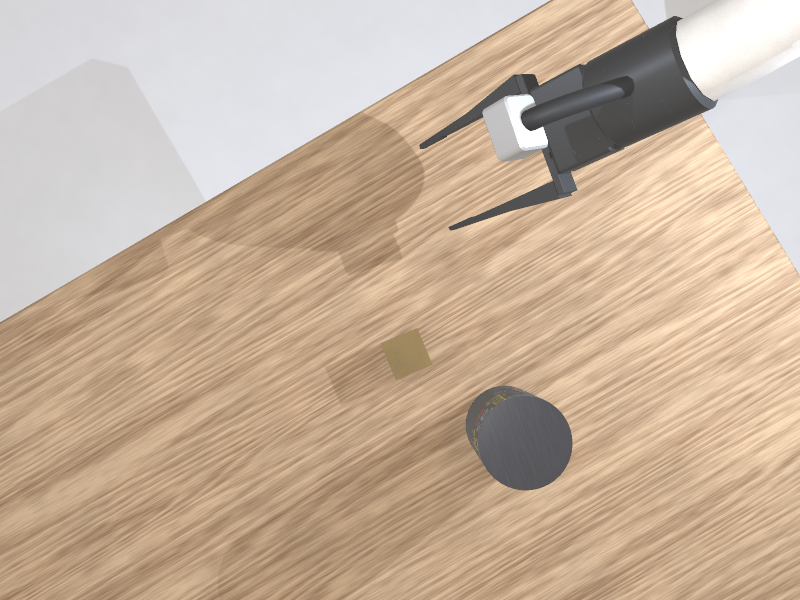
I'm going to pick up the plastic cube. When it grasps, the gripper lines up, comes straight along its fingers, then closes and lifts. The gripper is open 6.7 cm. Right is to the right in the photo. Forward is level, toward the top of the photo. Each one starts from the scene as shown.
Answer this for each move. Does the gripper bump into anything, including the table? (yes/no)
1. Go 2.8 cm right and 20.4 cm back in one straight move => yes
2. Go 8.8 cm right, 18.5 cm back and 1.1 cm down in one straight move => yes
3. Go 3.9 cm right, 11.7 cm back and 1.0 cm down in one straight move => no
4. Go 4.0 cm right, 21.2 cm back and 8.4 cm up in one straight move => yes
